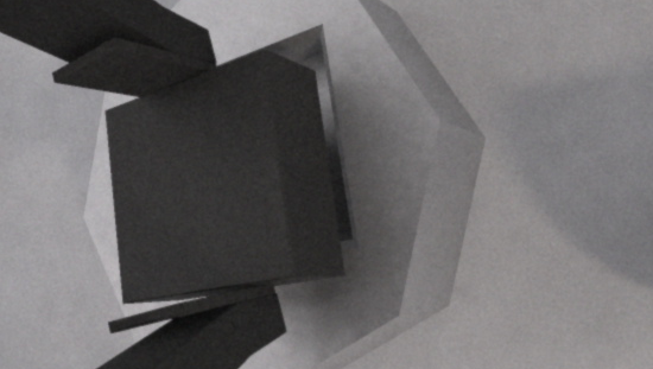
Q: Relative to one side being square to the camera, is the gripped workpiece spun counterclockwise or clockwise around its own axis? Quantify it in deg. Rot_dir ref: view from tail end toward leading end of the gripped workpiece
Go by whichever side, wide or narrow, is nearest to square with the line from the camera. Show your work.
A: Across its leading end, its midline runs from (233,99) to (257,289)
Square to the camera, that would run from (258,96) to (231,287)
So it's rolled about 18° counterclockwise
Answer: counterclockwise, 18°
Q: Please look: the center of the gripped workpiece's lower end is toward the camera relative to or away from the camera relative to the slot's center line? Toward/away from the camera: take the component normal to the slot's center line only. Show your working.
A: Leading end at (245,192), slot at (246,159)
Gap along the axis ≈ 3.6 mm
Pushed straight in, it lands at (253,193)
Its miss has a component of 11.8 px toward the camera
Scale that way ≈ 3.39 px/mm
Offset = 11.8 / 3.39 = 3.5 mm
Answer: toward
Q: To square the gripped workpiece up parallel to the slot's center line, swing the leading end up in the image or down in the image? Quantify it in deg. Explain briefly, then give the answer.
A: Leading end at (245,192)
20 mm back along its center line: (191,184)
If it were straight, that would be at (191,186)
The difference has a component of 2.0 px up in the image
At about 4.67 px/mm, that's 2.0 / 4.67 = 0.4 mm
Its tail end leans asin(0.4 / 20) = 1° that way, so its leading end points down in the image
Answer: up, 1°
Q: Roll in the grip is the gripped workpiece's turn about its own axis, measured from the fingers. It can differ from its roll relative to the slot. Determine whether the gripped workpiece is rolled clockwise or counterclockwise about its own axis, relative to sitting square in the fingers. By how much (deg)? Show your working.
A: Across its leading end, its midline runs from (233,99) to (257,289)
Square in the fingers, that would run from (226,102) to (264,287)
So it's rolled about 5° clockwise
Answer: clockwise, 5°
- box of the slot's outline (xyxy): [163, 34, 348, 269]
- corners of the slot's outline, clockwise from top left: (163,94), (316,34), (348,239), (184,269)
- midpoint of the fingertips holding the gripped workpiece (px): (214,187)
